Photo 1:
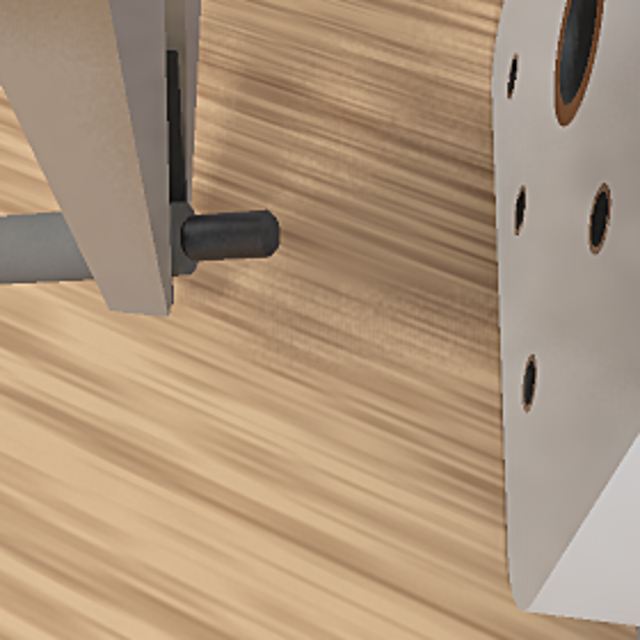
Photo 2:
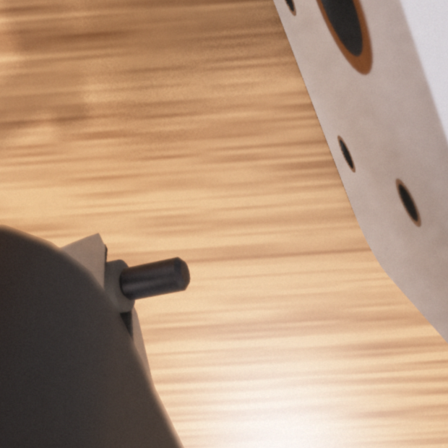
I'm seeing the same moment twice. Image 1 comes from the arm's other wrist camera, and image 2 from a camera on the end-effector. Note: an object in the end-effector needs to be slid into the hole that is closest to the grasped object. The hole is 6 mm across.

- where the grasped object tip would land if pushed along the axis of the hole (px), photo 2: (391, 189)
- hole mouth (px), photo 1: (599, 219)

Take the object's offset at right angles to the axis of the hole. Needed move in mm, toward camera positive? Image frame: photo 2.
7 mm
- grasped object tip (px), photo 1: (275, 233)
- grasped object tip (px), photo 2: (185, 272)

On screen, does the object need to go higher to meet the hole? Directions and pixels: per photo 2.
No

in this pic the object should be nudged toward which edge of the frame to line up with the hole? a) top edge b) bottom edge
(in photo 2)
b
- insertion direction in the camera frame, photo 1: [0.99, 0.11, -0.08]
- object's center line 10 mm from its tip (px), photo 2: (129, 284)

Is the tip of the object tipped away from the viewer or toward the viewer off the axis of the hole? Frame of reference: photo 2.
toward
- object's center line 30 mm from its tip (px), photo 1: (46, 247)
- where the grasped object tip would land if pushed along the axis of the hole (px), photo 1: (580, 263)
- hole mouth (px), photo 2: (408, 202)
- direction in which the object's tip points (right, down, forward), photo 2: [0.89, -0.23, -0.39]
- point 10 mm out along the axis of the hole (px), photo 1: (503, 210)

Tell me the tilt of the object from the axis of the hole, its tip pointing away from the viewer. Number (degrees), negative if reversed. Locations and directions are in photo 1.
-15

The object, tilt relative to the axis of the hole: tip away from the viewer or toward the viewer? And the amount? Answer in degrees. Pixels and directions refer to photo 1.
toward, 15 deg

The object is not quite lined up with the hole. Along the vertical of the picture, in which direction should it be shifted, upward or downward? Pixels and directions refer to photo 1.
Upward
